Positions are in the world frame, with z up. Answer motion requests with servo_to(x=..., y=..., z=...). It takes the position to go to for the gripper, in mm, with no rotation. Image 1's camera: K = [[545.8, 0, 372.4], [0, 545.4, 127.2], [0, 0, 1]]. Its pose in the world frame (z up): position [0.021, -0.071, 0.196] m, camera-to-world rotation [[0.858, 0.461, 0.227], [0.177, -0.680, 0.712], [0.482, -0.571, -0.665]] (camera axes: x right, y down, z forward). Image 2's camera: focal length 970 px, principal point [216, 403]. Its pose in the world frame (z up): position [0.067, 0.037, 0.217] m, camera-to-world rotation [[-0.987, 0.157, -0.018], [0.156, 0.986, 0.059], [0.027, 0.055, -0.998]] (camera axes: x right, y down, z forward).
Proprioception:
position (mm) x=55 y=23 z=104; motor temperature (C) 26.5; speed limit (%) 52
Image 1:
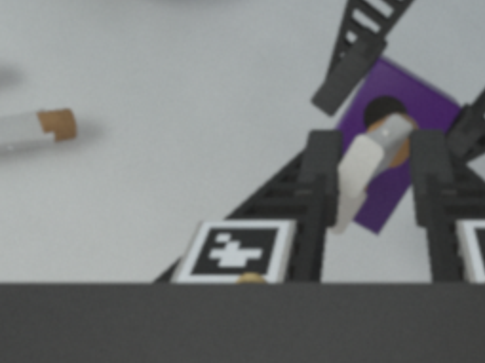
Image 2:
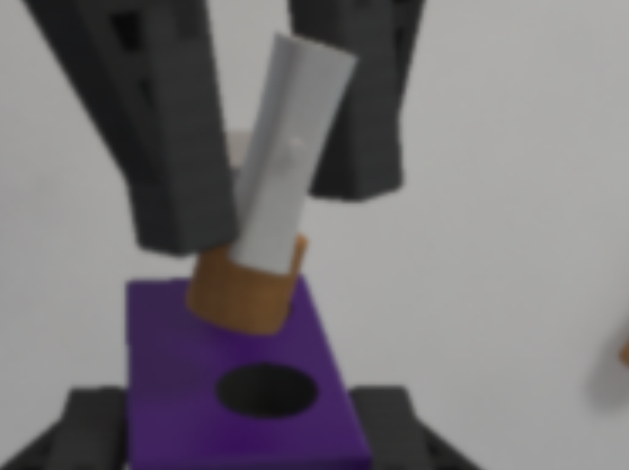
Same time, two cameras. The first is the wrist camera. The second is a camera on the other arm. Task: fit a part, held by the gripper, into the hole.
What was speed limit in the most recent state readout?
52%

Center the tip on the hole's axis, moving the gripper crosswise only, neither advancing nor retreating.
servo_to(x=51, y=24, z=104)

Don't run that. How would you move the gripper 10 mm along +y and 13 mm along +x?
servo_to(x=68, y=33, z=104)
